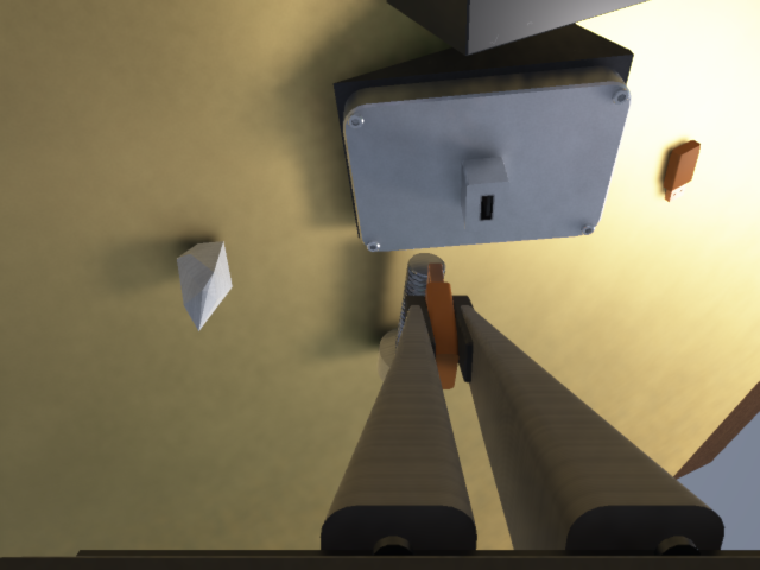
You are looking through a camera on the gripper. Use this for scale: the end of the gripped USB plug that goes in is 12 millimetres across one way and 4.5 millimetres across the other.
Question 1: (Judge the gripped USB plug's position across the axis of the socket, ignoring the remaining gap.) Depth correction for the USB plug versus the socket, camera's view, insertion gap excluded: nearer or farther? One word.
farther
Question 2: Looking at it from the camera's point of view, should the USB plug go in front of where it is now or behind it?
behind
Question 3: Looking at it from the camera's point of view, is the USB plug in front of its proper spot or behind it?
front
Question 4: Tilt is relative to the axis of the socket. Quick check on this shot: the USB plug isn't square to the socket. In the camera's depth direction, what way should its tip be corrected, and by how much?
Toward the camera, 3°
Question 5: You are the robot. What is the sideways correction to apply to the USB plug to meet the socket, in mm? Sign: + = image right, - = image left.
+23.3 mm
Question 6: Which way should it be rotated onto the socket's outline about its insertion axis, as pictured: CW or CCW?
CCW
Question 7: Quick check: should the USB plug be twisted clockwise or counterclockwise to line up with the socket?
counterclockwise
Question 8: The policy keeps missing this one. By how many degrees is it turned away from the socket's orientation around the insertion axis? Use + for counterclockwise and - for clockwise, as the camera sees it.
-5°
